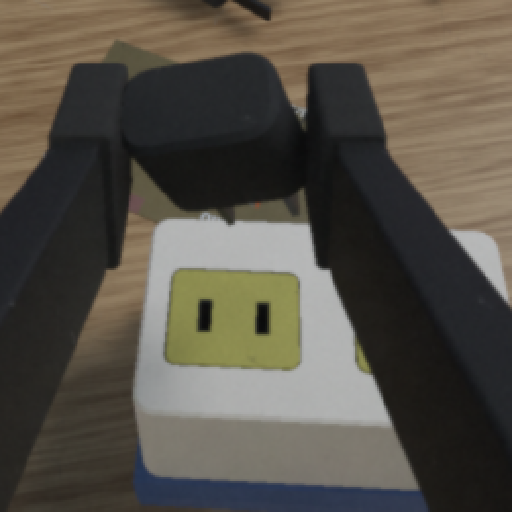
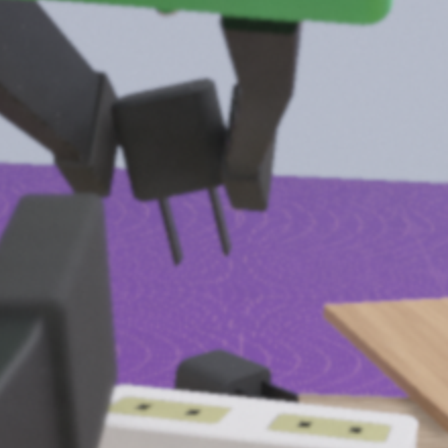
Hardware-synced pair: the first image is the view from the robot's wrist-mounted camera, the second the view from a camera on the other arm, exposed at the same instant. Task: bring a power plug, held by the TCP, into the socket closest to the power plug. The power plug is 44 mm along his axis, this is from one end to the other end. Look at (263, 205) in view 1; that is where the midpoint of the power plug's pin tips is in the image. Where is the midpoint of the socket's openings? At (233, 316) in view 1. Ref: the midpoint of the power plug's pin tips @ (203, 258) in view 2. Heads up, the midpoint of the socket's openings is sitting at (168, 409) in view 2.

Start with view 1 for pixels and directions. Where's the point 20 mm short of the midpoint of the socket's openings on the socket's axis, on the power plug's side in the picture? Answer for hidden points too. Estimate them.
(234, 268)
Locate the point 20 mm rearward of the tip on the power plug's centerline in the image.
(235, 163)
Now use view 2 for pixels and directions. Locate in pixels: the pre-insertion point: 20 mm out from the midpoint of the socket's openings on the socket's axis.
(174, 329)
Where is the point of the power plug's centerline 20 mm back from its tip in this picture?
(184, 182)
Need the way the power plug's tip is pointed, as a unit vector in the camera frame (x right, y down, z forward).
[0.21, 0.96, 0.20]
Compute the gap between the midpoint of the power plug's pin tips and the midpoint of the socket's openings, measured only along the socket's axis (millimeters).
38
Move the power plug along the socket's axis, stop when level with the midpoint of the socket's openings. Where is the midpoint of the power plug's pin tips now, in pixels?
(191, 409)
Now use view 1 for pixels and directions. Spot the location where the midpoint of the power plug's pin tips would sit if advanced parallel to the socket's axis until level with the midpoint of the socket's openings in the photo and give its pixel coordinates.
(257, 305)
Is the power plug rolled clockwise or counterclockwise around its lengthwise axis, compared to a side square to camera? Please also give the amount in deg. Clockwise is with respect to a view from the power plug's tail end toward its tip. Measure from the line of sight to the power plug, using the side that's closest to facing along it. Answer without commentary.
27.5° clockwise
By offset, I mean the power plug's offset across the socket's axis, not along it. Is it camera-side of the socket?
No.
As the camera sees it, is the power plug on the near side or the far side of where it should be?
the far side
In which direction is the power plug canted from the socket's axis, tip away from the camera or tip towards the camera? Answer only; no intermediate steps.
Away
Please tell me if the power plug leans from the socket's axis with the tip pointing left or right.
Right
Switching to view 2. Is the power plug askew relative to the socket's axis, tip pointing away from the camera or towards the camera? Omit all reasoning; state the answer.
Away
